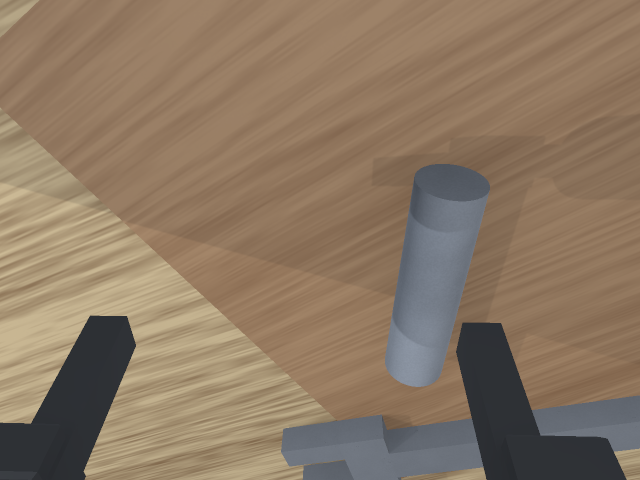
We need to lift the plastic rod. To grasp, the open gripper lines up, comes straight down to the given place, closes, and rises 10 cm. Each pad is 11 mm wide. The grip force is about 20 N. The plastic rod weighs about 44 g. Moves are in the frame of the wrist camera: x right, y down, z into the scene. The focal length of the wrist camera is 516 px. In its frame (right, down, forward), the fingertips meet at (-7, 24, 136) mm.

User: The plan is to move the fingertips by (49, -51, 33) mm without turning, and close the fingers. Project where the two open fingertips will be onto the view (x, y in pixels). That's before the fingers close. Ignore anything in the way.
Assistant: (318, 156) and (582, 159)

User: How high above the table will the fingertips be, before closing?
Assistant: 16 mm

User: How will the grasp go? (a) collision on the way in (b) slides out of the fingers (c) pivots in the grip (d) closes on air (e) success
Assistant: d
